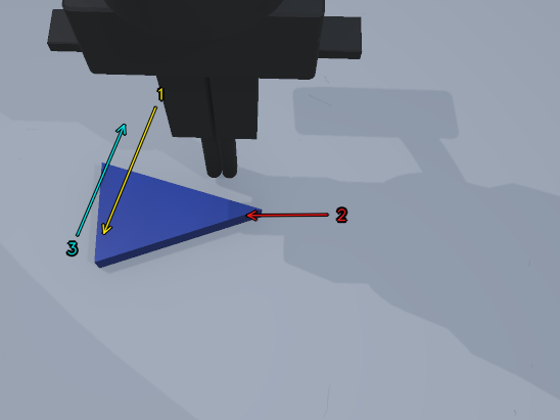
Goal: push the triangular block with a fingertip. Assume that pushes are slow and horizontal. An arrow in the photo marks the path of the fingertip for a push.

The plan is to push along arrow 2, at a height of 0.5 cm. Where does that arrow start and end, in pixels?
From (327, 214) to (247, 215)

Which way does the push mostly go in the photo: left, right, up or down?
left

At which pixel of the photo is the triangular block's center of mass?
(154, 214)

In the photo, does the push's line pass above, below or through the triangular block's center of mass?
Through it

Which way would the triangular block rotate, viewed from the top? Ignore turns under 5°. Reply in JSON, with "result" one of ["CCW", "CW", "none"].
{"result": "none"}
